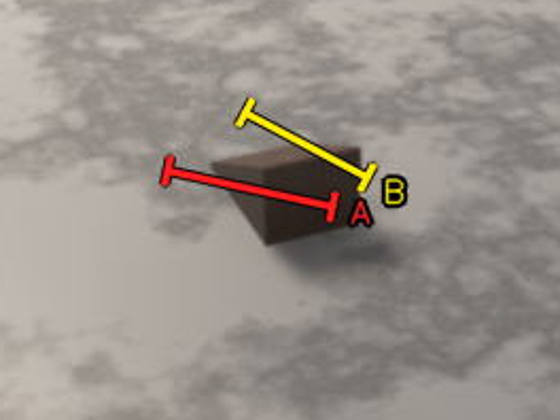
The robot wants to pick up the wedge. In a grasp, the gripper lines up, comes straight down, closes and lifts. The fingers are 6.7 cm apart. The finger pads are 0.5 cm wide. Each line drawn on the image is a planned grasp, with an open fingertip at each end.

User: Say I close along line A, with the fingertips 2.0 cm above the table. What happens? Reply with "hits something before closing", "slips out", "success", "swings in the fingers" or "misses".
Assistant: slips out
